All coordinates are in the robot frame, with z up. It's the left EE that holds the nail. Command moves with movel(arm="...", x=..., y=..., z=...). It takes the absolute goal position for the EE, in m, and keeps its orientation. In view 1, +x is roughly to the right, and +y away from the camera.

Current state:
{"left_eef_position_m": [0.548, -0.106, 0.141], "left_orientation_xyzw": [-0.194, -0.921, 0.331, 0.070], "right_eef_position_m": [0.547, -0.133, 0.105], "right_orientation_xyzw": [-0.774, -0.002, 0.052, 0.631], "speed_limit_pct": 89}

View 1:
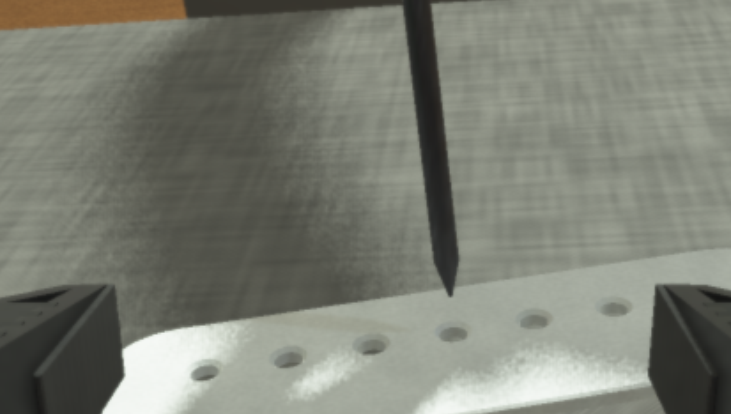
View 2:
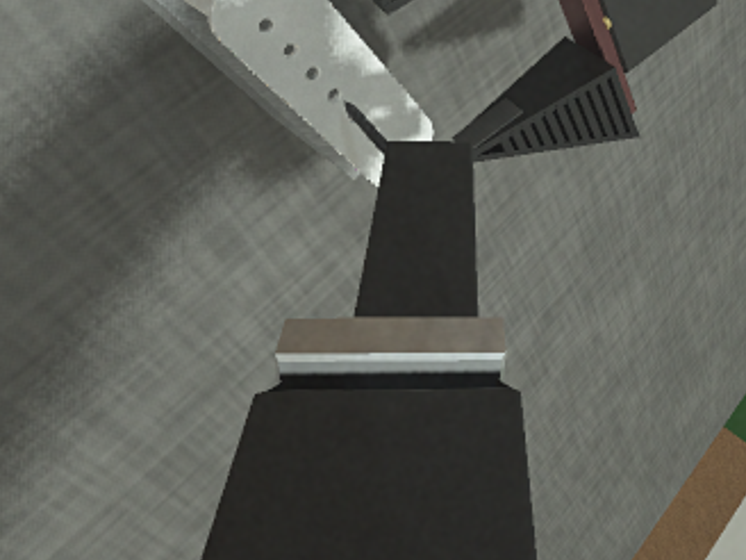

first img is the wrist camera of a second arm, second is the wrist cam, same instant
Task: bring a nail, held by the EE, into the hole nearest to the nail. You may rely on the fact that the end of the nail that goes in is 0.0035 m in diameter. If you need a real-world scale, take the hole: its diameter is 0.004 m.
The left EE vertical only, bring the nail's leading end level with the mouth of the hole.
movel(arm="left", x=0.548, y=-0.106, z=0.135)
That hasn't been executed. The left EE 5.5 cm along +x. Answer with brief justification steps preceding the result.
Now at [0.548, -0.106, 0.141]
Move by [0.055, 0.000, 0.000]
x: 0.548 + 0.055 = 0.603
y: -0.106 + 0.000 = -0.106
z: 0.141 + 0.000 = 0.141
Answer: movel(arm="left", x=0.603, y=-0.106, z=0.141)
